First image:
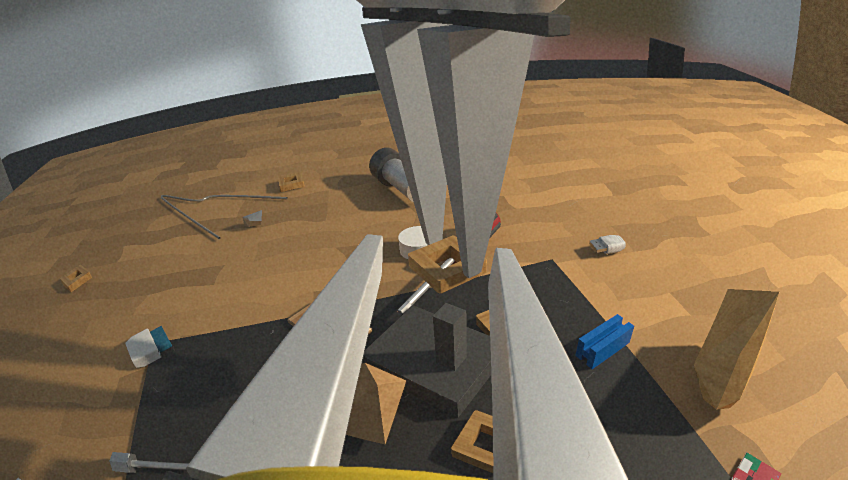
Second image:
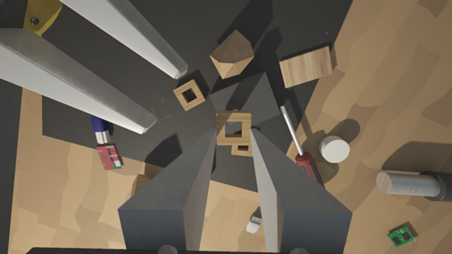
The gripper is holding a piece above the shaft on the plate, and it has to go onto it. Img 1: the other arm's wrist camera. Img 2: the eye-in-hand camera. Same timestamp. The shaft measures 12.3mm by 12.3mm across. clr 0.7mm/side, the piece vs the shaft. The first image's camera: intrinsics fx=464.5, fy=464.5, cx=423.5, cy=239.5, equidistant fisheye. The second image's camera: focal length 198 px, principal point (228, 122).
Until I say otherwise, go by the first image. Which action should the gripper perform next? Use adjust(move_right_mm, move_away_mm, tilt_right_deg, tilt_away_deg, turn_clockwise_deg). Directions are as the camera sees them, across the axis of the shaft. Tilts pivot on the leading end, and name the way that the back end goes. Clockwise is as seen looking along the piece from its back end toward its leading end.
adjust(0.1, -0.3, 0, 0, -23)
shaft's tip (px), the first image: (449, 313)
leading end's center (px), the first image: (447, 269)
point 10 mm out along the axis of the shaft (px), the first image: (448, 298)
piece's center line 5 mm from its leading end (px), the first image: (447, 260)
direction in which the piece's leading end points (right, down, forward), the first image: [0.07, 0.84, 0.53]
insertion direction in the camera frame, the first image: [0.07, 0.84, 0.53]
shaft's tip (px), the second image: (233, 116)
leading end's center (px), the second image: (233, 126)
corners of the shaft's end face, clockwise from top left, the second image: (224, 113), (236, 108), (241, 120), (229, 124)
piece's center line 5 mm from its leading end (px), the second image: (233, 128)
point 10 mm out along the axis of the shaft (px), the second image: (233, 120)
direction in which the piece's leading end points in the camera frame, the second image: [0.03, -0.31, 0.95]
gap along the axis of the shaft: 27.5 mm
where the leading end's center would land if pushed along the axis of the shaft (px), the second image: (233, 117)
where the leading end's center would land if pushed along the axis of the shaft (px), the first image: (449, 312)
